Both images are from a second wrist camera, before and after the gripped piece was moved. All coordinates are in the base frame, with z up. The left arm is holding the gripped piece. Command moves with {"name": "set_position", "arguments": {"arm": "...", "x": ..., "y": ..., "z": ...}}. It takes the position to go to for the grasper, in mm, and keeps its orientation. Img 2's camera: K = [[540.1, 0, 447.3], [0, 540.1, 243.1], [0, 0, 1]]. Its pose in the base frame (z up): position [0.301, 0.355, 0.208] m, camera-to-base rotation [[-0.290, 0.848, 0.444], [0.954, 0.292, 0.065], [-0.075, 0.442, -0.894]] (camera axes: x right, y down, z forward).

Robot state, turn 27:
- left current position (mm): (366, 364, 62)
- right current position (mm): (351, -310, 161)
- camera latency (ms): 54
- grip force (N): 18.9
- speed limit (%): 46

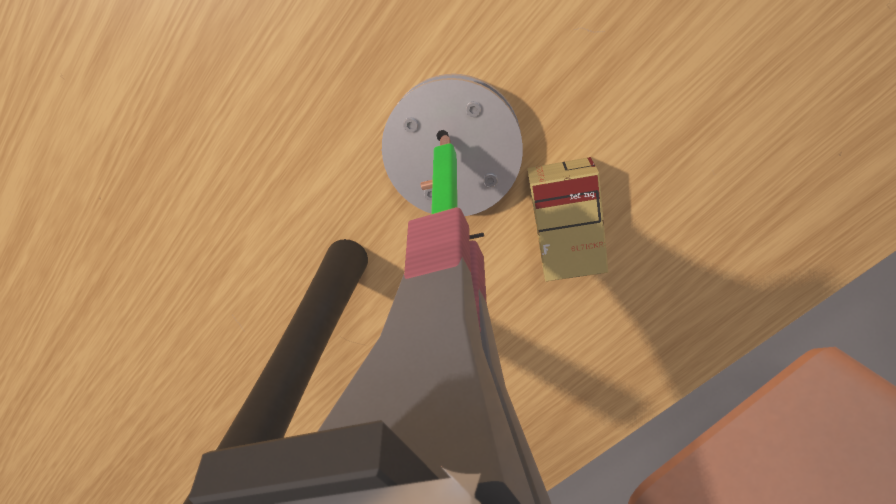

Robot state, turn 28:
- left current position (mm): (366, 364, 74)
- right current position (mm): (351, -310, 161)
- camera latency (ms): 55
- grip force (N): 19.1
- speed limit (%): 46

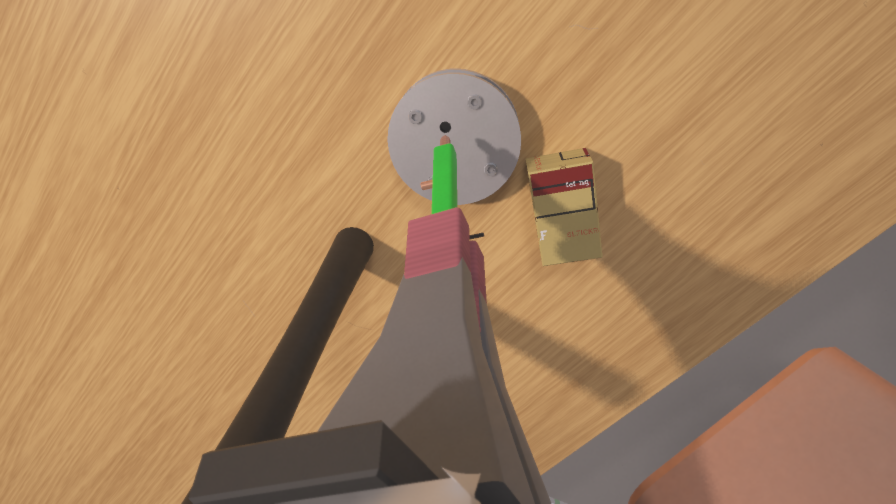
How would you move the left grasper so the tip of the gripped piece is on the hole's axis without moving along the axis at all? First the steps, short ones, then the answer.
Now at (366, 364, 74)
Move by (1, -1, 0)
x: 366 + 1 = 367
y: 364 - 1 = 363
z: 74 + 0 = 74
Answer: {"name": "set_position", "arguments": {"arm": "left", "x": 367, "y": 363, "z": 74}}
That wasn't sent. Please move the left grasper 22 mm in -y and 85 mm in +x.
{"name": "set_position", "arguments": {"arm": "left", "x": 451, "y": 342, "z": 74}}
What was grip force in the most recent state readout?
19.1 N
